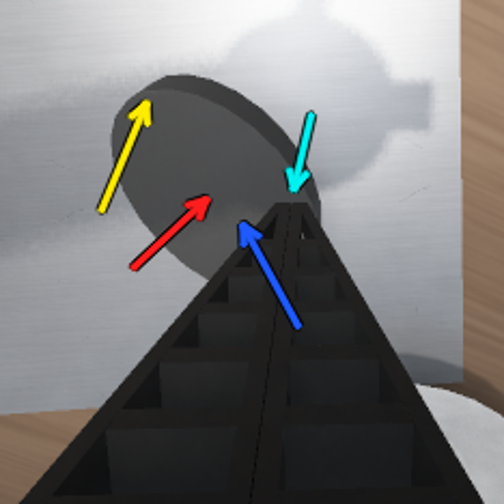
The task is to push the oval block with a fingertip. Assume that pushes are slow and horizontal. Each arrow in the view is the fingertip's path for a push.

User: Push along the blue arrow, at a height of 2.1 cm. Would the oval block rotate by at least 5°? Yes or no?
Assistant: No
